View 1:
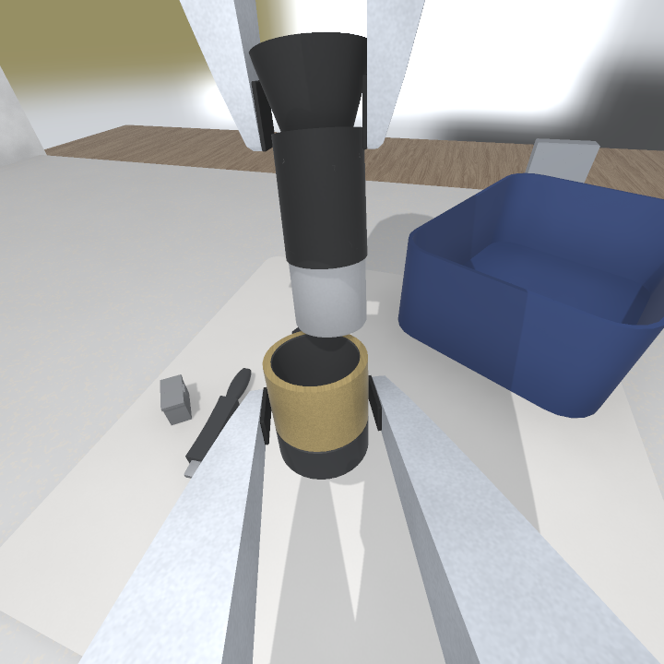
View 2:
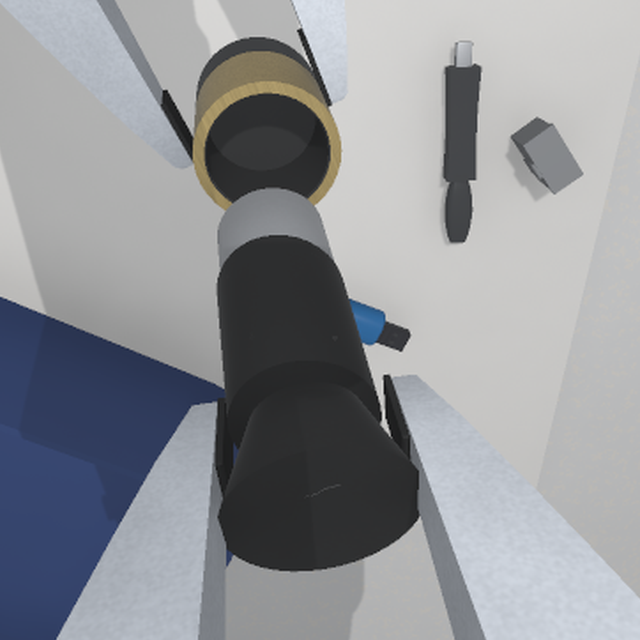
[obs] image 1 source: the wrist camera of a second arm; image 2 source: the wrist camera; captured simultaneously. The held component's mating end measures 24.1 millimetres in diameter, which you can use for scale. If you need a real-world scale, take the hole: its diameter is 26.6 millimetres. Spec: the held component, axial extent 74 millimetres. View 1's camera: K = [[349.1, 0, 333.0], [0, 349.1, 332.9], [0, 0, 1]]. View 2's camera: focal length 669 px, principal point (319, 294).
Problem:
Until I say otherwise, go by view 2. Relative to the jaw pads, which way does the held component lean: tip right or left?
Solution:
left

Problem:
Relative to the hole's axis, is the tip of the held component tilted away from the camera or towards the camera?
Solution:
towards

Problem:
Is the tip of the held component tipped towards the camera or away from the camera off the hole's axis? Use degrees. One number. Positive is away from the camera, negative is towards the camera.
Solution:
-5

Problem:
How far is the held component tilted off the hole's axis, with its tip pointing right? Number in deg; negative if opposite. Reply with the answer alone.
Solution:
-1

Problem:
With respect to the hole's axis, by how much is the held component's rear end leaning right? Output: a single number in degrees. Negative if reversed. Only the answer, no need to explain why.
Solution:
1

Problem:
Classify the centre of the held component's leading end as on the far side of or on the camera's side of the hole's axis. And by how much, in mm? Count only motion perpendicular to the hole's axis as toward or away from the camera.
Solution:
17 mm to the far side

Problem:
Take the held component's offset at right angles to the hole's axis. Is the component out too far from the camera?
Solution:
Yes

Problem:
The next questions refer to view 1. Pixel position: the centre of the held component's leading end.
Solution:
(331, 321)

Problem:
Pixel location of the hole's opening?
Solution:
(315, 356)

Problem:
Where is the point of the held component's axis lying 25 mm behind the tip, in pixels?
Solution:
(326, 249)

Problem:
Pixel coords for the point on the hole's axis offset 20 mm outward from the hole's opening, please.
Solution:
(309, 298)

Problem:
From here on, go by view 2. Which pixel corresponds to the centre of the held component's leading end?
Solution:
(270, 232)

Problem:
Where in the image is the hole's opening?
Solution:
(268, 156)

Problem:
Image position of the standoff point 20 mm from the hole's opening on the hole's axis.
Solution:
(275, 196)

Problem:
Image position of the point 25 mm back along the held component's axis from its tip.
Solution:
(283, 301)

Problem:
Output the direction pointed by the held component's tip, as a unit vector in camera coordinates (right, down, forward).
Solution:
[-0.16, -0.62, 0.77]

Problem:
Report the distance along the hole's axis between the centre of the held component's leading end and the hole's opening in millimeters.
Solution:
2 mm

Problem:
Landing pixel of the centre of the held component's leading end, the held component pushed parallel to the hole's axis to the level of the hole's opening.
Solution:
(269, 227)

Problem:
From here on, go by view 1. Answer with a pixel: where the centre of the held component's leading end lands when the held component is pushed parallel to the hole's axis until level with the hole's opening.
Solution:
(331, 327)

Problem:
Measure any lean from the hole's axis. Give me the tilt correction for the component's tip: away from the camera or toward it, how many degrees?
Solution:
Away from the camera, 5°

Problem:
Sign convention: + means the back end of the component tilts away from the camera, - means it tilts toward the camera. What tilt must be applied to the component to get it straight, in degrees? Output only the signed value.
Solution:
-5
